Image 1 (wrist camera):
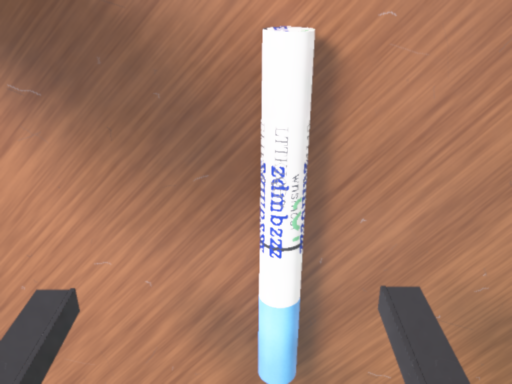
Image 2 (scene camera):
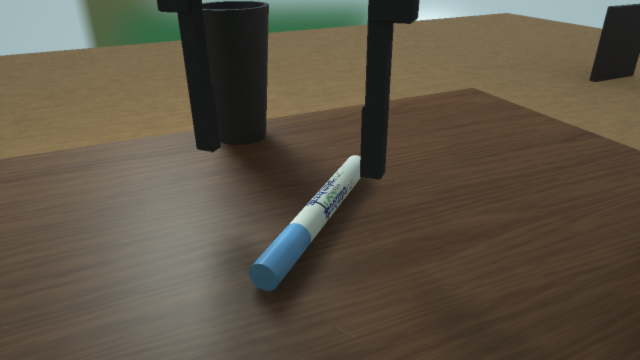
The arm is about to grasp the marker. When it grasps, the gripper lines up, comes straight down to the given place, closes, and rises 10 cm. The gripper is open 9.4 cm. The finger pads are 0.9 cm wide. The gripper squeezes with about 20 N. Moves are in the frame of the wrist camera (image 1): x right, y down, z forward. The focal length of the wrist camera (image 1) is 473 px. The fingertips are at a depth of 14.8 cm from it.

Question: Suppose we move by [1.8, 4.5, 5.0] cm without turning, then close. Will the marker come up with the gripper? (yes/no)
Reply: no

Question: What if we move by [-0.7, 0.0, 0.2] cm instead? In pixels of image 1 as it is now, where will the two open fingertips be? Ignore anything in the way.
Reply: [57, 298] and [354, 295]

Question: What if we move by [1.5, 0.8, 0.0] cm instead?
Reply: [126, 323] and [427, 321]

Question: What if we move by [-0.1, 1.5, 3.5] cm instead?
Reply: [109, 318] and [352, 316]
